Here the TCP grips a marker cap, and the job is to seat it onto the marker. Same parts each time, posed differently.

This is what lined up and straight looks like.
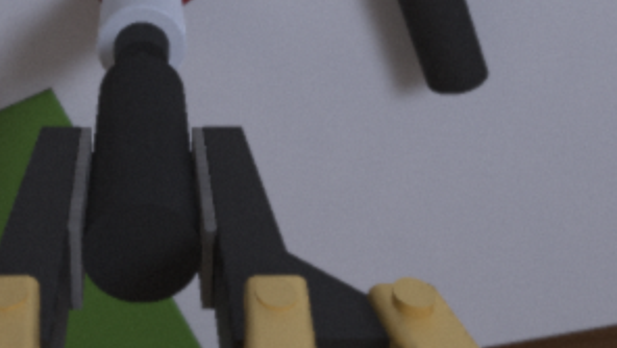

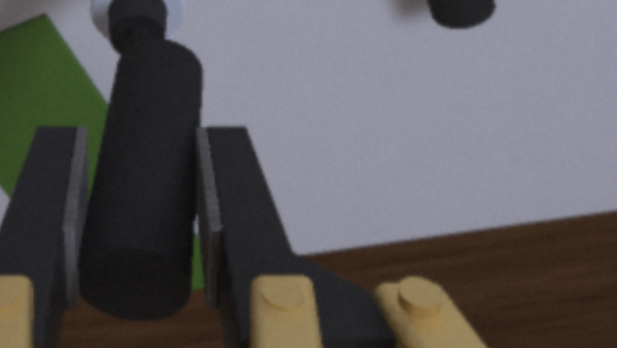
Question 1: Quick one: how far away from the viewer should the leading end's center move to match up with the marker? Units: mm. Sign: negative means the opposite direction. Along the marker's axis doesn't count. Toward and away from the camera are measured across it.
-0.9
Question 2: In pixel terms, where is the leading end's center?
[159, 71]
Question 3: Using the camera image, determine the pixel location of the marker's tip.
[137, 56]
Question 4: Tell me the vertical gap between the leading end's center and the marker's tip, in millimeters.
3.4 mm

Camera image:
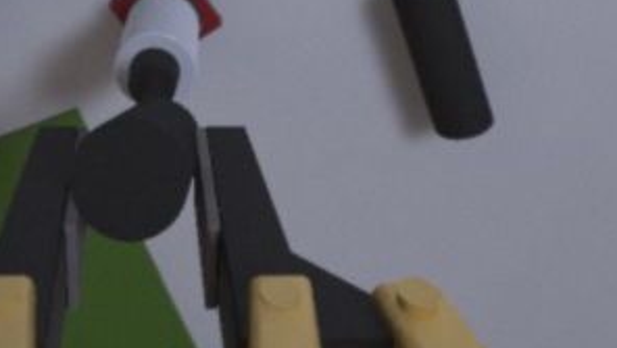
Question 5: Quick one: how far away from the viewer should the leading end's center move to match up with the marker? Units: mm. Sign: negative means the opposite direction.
1.4
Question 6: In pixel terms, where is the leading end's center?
[159, 140]
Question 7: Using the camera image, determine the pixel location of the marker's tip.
[150, 97]
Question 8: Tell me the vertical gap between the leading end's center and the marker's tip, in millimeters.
20.5 mm

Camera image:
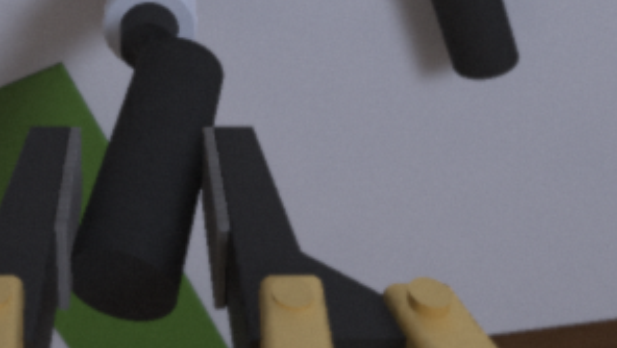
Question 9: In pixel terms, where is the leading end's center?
[180, 69]
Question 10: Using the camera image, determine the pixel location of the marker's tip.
[146, 62]
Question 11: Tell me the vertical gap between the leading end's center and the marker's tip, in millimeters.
2.4 mm

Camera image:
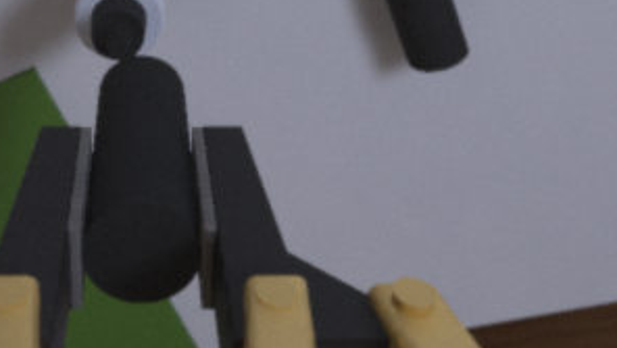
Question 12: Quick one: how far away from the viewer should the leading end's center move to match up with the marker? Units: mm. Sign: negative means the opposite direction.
-5.1
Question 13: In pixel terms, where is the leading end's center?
[141, 93]
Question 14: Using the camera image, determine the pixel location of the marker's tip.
[116, 47]
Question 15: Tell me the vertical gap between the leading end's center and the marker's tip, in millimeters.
8.9 mm

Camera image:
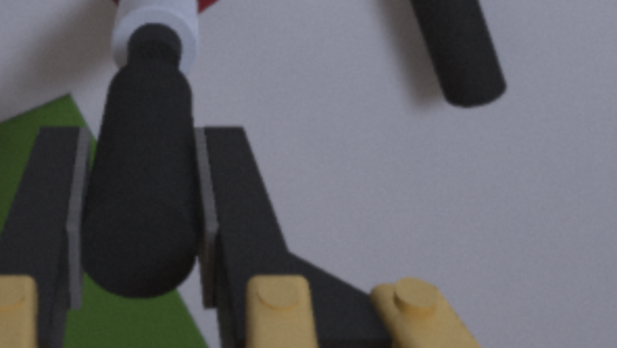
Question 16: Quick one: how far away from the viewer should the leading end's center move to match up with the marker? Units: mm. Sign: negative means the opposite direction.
0.0
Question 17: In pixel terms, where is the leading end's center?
[149, 97]
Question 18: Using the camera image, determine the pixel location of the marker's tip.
[152, 75]
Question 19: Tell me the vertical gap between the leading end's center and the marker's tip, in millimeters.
9.7 mm
